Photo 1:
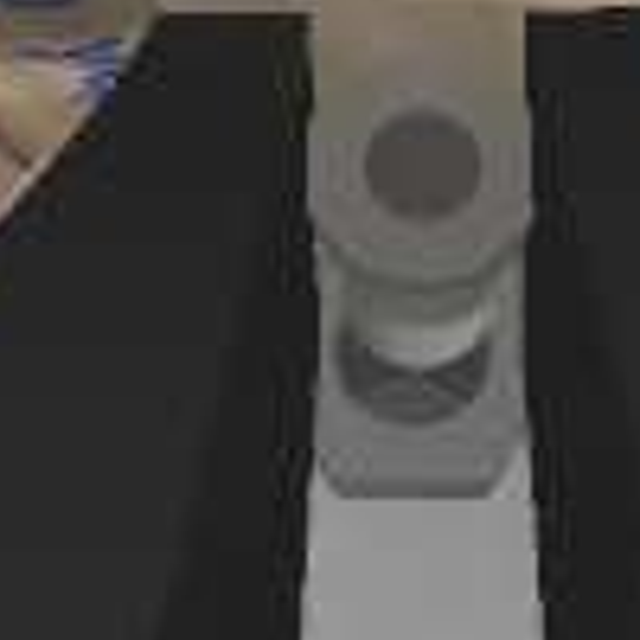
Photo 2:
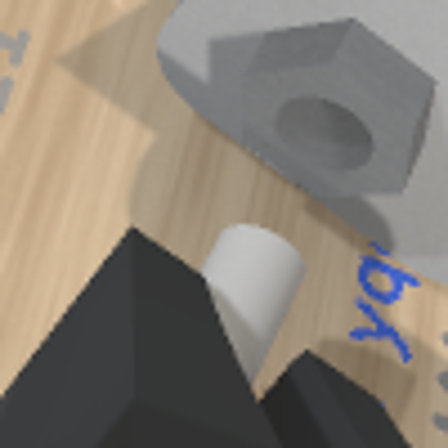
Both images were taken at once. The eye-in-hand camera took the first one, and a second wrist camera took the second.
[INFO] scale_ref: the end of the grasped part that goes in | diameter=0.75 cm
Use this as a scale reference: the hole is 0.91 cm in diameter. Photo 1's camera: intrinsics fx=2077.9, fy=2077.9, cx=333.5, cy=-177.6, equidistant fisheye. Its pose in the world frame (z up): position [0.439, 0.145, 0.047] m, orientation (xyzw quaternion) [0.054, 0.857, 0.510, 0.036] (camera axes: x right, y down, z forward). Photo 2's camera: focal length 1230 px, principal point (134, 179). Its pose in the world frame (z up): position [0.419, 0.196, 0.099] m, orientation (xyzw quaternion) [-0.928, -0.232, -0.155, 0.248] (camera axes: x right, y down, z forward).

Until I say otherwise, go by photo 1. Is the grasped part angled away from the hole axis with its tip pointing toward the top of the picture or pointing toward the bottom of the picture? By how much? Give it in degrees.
0°
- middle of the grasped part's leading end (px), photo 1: (418, 295)
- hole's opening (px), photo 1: (412, 350)
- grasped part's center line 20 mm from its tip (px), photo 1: (422, 168)
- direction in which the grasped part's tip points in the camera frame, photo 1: [0.03, 0.48, 0.88]
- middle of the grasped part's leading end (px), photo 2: (261, 256)
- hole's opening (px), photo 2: (323, 134)
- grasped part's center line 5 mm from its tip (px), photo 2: (237, 304)
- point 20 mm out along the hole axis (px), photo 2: (233, 312)
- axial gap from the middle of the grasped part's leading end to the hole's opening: 14.6 mm
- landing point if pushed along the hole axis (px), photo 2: (326, 130)
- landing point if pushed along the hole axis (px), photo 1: (415, 362)
